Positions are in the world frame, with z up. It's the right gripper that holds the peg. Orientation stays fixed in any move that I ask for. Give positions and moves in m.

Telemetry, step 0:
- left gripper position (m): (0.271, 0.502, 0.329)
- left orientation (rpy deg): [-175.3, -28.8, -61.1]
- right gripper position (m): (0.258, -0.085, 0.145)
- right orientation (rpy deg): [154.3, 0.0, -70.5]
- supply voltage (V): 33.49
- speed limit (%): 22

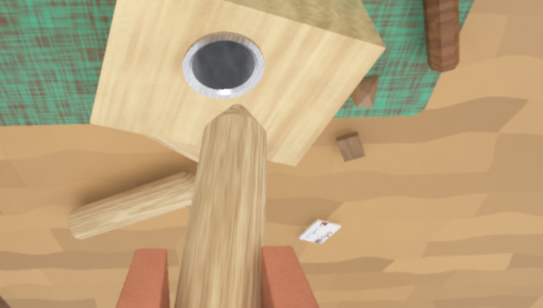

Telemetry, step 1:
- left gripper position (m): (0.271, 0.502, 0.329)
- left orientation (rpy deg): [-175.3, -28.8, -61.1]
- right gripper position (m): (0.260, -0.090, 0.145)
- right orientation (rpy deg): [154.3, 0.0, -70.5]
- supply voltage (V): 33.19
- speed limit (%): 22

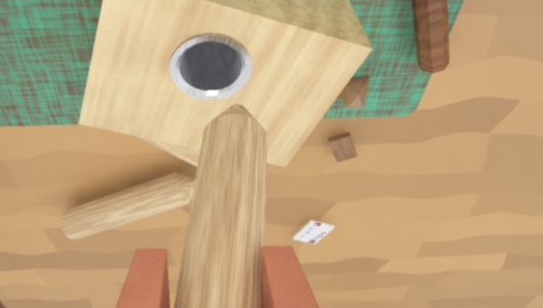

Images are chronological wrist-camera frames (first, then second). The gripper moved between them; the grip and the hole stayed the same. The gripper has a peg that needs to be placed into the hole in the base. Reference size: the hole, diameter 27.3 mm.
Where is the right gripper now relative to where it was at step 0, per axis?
(0.002, -0.005, 0.000)
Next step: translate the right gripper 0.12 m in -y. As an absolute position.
(0.260, -0.210, 0.145)
